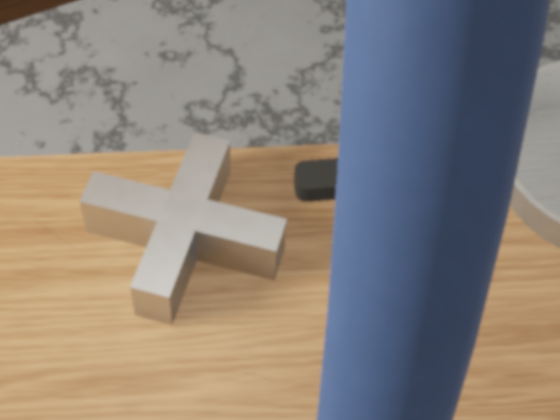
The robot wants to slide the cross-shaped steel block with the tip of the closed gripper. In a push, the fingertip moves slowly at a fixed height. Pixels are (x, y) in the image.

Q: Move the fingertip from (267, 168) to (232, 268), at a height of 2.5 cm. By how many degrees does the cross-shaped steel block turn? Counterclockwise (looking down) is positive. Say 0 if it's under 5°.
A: -32
